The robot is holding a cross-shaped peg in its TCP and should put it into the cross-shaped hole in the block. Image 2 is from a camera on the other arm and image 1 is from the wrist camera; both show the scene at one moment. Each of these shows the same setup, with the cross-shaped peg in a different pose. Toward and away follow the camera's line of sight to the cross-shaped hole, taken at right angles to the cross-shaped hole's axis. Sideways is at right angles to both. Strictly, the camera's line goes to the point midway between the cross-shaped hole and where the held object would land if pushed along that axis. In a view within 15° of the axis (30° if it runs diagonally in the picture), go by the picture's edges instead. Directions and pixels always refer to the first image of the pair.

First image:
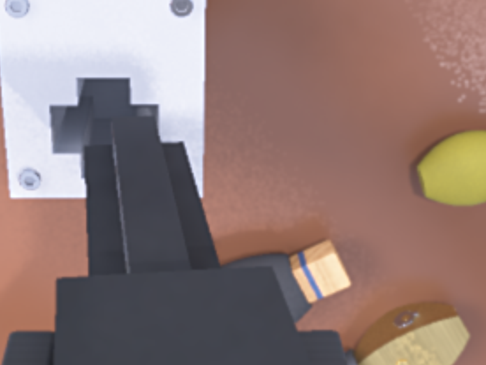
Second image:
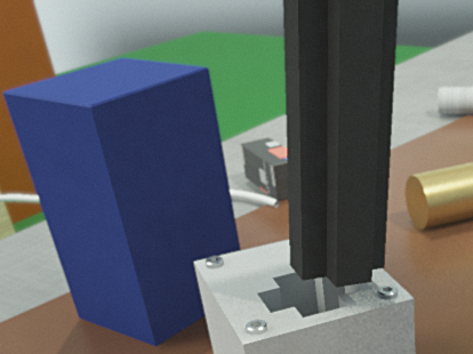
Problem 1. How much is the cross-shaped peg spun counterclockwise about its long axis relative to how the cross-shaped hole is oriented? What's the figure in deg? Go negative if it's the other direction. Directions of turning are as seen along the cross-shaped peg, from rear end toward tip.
0

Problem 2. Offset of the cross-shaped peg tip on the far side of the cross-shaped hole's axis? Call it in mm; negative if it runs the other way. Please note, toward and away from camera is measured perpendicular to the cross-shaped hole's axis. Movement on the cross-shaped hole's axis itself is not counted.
4.3

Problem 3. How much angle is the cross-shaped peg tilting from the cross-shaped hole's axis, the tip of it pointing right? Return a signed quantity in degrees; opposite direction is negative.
-6

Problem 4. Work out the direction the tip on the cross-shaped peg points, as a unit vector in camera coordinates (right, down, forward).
[-0.10, -0.42, 0.90]

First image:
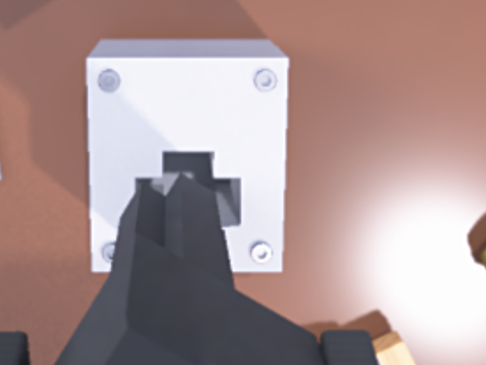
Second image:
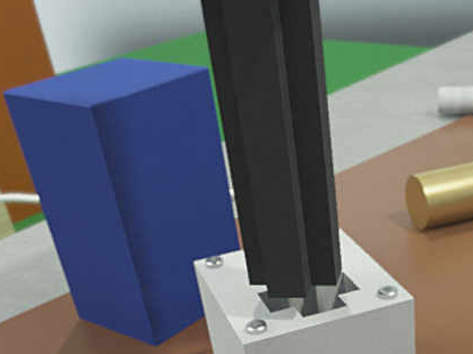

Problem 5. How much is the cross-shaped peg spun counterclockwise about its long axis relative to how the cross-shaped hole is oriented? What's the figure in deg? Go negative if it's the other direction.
-31

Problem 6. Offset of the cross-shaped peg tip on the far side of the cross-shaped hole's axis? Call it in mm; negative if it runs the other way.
3.3

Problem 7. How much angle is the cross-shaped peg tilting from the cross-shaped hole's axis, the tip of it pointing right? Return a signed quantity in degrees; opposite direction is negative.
0

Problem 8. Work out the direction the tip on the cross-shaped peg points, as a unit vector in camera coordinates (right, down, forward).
[0.00, -0.25, 0.97]

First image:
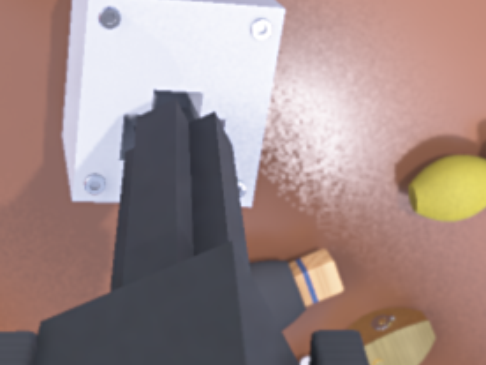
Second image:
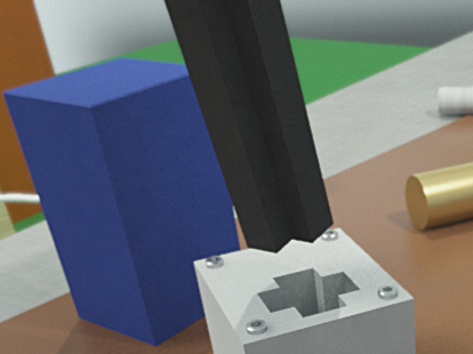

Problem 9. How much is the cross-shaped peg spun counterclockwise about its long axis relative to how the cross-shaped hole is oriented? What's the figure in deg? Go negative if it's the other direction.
33

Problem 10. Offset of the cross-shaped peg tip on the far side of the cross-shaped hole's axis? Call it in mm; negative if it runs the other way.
-5.4

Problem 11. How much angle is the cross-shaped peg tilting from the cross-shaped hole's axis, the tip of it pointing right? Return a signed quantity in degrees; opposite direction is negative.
10

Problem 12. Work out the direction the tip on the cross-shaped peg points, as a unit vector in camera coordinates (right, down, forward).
[0.00, -0.46, 0.89]

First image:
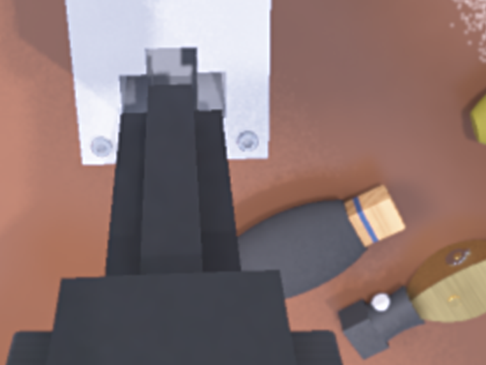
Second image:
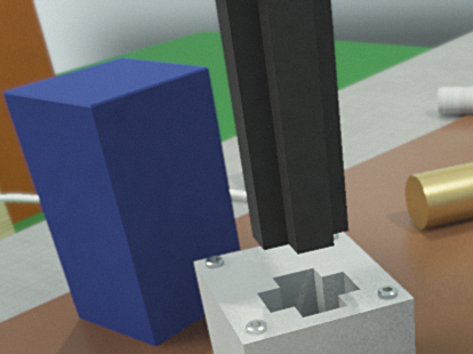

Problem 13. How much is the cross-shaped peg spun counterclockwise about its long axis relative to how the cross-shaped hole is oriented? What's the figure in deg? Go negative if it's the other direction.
0

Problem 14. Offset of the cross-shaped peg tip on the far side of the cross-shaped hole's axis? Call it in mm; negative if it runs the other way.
0.4

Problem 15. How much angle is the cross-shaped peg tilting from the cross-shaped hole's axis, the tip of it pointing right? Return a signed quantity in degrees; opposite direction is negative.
0

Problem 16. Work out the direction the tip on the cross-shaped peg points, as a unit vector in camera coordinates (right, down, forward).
[-0.01, -0.51, 0.86]

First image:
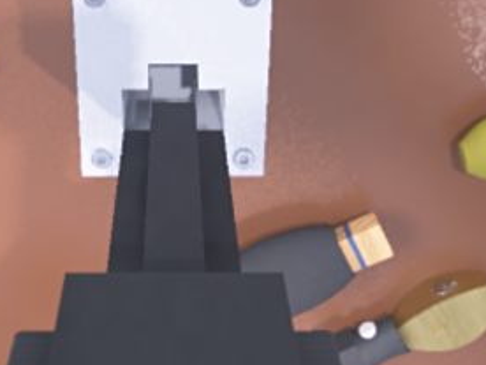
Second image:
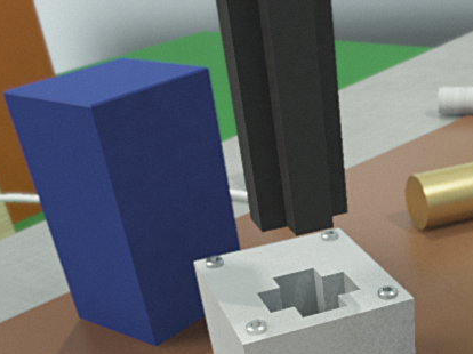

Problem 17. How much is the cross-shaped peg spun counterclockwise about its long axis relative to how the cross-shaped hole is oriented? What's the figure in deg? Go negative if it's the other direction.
0

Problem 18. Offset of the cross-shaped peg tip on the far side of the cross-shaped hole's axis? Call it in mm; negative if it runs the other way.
0.0

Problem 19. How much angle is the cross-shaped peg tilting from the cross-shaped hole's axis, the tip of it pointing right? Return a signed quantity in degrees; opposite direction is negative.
0

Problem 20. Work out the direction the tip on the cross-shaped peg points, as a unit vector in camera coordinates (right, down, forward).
[0.00, -0.46, 0.89]

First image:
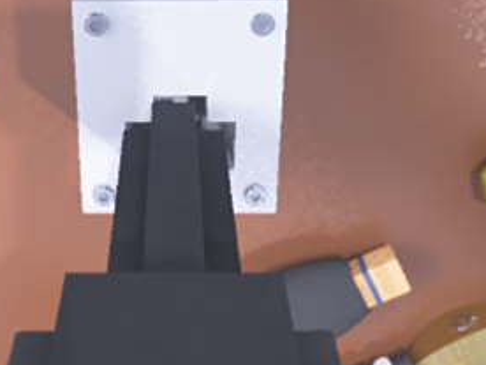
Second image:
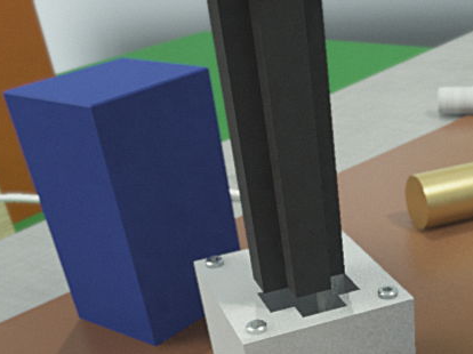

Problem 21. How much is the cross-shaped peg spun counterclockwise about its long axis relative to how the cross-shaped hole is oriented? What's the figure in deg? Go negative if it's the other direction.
0

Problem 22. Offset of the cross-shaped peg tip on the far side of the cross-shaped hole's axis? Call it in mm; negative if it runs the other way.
-1.5

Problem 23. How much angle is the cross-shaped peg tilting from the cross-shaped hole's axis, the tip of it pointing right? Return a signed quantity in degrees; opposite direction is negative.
0

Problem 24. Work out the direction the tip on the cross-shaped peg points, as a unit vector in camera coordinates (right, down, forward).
[0.00, -0.46, 0.89]
